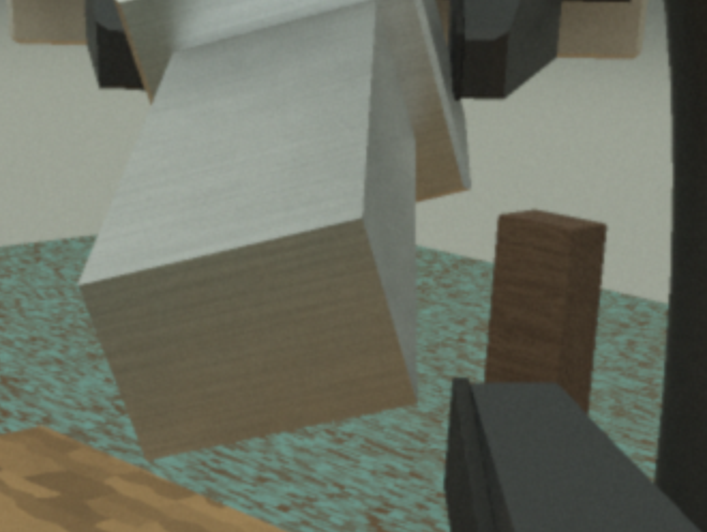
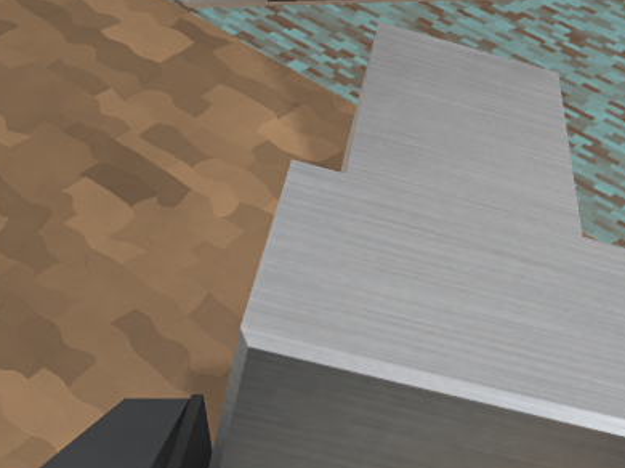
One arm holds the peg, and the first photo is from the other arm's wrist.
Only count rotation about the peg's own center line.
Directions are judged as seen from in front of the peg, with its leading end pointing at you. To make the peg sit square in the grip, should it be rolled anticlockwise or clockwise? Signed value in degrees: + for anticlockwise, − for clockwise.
-17
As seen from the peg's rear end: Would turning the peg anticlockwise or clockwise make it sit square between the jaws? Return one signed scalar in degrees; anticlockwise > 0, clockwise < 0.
17
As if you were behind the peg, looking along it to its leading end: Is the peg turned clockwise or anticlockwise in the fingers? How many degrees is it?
clockwise, 17°
